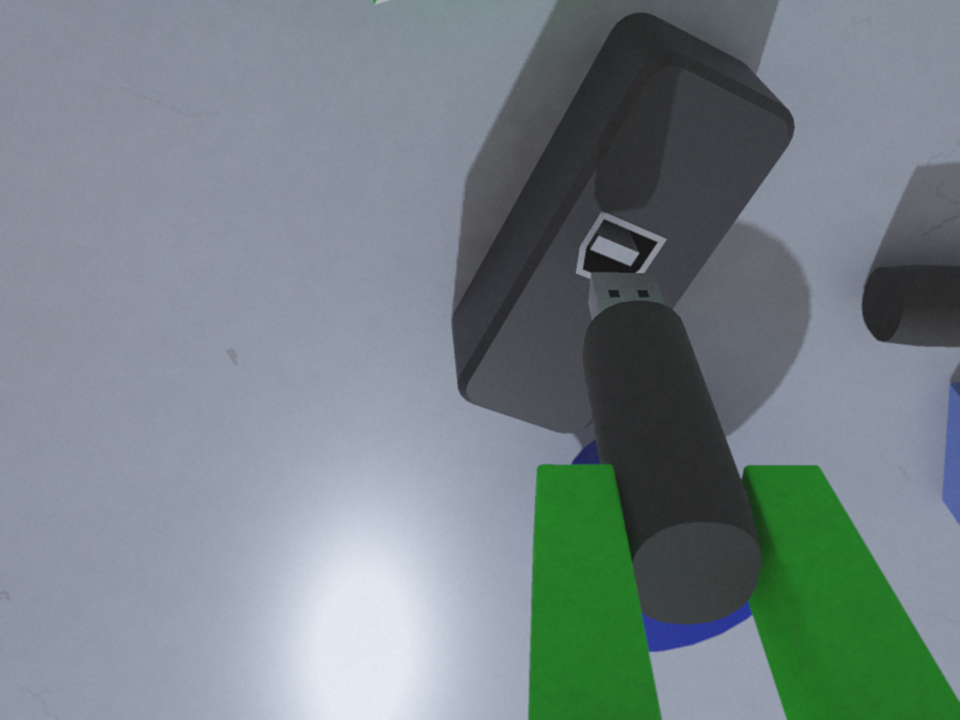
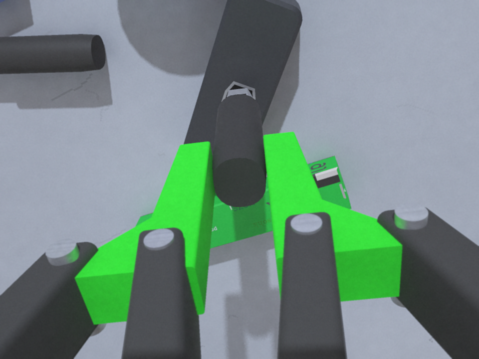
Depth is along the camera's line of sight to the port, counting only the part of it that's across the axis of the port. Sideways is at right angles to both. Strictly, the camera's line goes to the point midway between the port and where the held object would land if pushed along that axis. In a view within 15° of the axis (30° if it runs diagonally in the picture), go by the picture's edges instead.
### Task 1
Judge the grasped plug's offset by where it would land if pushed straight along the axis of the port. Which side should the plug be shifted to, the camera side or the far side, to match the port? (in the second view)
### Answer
The far side, 2.1 mm.

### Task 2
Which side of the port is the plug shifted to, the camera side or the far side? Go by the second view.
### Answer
The camera side, 2.1 mm.

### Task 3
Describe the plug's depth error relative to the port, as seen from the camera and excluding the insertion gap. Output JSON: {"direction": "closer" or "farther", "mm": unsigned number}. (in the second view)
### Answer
{"direction": "closer", "mm": 2.1}

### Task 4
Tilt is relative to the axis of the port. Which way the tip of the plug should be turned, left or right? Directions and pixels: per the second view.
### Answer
It should be turned to the right.

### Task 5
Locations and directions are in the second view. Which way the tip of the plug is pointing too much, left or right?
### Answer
It points too much to the left.

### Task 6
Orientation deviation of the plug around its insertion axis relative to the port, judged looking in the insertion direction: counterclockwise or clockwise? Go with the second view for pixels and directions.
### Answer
counterclockwise

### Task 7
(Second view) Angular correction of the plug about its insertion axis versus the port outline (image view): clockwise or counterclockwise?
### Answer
clockwise

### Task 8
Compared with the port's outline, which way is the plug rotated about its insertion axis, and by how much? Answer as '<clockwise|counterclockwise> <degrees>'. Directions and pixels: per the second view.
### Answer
counterclockwise 26
